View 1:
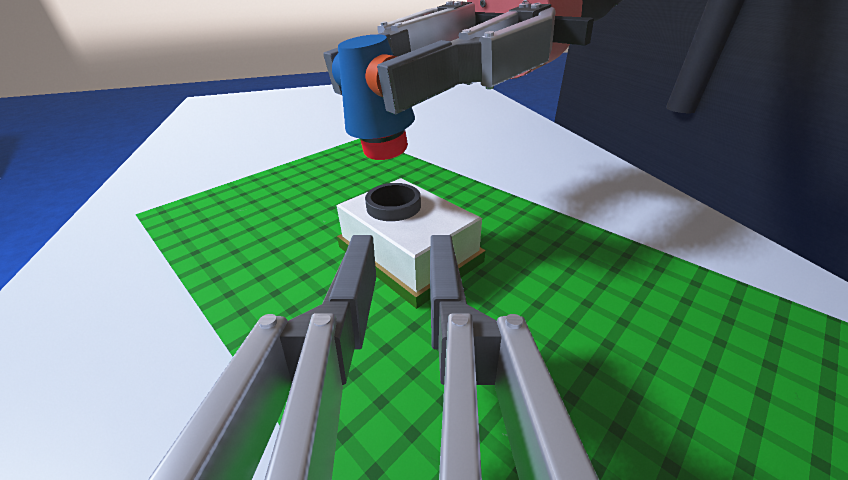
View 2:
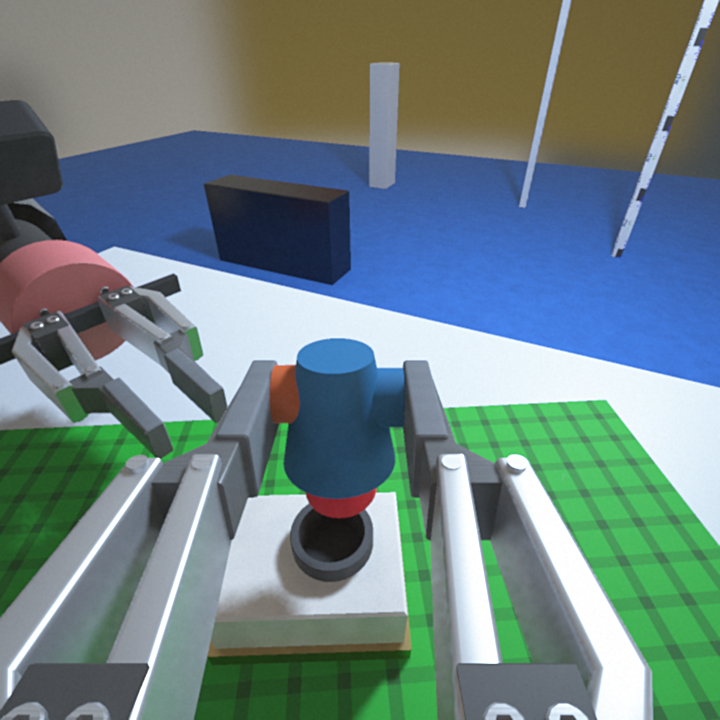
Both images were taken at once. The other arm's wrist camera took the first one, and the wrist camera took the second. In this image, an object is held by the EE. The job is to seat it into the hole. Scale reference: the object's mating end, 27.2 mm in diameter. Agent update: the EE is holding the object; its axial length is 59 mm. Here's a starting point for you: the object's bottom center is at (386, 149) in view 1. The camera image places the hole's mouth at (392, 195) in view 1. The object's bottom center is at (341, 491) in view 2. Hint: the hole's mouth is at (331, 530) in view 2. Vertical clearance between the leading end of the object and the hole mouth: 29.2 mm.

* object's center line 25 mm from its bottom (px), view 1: (377, 108)
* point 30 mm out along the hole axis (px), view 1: (389, 150)
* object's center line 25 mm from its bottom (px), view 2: (339, 439)
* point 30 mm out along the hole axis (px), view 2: (328, 486)
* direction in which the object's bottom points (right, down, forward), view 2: [0.00, 0.87, 0.48]
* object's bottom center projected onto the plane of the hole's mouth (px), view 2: (343, 533)
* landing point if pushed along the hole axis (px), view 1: (389, 191)
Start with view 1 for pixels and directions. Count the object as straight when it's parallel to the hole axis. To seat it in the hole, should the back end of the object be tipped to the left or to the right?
right
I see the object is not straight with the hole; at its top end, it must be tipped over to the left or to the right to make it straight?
It must be tipped to the right.
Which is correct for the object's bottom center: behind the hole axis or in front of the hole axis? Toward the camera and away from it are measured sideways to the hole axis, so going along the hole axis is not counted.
behind
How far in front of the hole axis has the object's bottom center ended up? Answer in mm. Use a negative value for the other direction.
-5
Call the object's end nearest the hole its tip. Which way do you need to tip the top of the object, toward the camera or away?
away
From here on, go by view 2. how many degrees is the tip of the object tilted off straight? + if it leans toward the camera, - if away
+8°
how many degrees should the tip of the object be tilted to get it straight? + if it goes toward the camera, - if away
-8°
